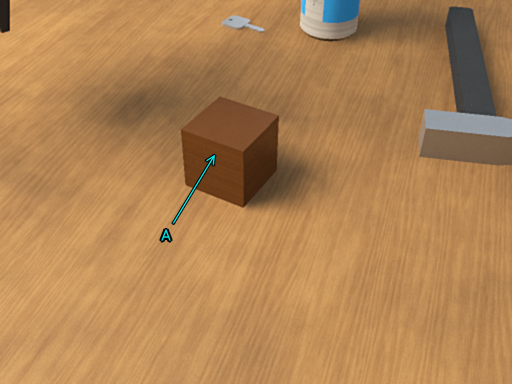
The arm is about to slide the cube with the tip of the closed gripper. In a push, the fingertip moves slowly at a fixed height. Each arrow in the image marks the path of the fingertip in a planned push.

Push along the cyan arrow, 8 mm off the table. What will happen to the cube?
It slides, and turns clockwise by about 30° (seen from above).
